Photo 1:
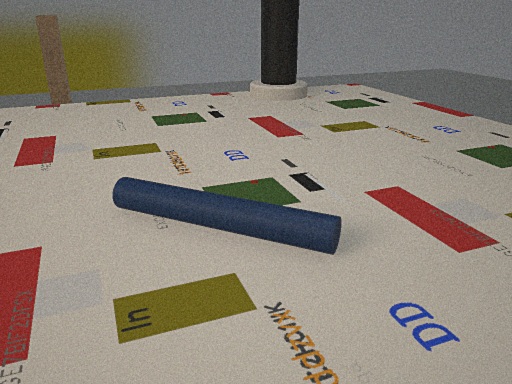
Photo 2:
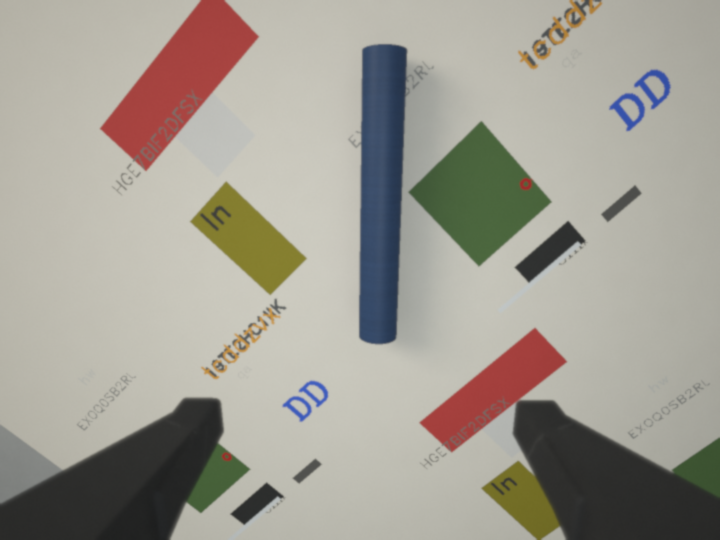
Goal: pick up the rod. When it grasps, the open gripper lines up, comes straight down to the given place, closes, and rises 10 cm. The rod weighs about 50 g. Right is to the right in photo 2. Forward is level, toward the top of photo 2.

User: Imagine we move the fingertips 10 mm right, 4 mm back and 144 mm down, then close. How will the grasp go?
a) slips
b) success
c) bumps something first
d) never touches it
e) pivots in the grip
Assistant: b

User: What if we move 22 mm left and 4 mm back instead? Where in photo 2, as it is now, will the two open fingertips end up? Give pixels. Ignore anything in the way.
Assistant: (121, 429) and (405, 431)

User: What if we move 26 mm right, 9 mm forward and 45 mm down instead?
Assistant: (356, 301) and (552, 301)

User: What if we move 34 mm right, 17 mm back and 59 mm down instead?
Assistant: (380, 359) and (548, 360)
